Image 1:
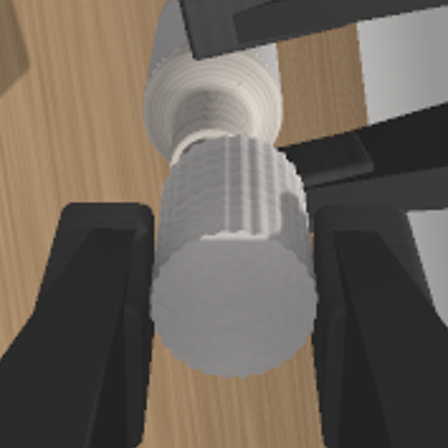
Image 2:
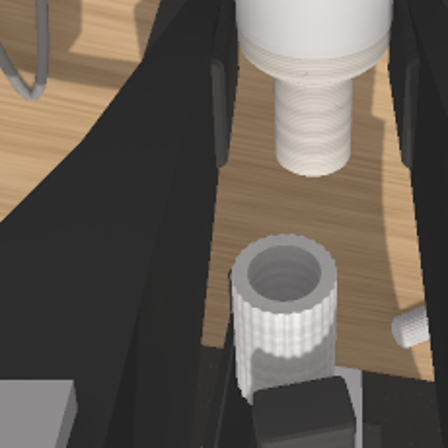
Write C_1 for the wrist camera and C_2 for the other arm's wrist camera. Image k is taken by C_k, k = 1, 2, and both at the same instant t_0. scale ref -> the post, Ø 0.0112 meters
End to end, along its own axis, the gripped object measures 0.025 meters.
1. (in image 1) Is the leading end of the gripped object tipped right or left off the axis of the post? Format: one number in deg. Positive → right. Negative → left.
0
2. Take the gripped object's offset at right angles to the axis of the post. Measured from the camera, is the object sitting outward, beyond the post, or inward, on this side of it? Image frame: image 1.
Inward
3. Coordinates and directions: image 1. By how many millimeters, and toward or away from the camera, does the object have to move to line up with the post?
5.1 mm away from the camera.
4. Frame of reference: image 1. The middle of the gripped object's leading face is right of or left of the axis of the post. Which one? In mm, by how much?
2.9 mm right
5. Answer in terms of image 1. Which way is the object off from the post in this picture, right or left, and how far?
Right, 2.9 mm
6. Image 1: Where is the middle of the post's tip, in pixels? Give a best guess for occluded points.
[210, 169]
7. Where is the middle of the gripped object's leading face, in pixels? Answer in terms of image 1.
[232, 201]
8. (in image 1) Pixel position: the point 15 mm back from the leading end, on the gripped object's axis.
[233, 259]
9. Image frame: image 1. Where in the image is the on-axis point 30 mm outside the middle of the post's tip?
[207, 272]
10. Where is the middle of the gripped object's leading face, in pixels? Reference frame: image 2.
[284, 272]
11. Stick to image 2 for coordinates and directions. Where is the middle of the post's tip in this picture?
[312, 151]
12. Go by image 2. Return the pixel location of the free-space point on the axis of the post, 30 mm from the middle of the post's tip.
[311, 288]
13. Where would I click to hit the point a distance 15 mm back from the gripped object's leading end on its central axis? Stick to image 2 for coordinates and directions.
[285, 334]
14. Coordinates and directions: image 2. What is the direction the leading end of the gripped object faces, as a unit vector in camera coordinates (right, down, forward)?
[0.00, -0.83, -0.56]
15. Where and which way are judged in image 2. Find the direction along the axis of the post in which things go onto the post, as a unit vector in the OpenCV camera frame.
[0.00, -0.83, -0.56]
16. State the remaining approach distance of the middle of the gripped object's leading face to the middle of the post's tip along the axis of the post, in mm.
21.8 mm
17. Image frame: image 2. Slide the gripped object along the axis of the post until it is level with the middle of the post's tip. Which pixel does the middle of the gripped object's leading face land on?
[282, 169]
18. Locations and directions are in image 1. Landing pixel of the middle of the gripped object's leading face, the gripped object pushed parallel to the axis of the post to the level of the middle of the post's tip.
[232, 133]
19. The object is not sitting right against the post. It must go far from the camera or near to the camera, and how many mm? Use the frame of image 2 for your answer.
Far from the camera, by 3.8 mm.
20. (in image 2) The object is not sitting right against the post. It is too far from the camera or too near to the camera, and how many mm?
Too near to the camera, by 3.8 mm.
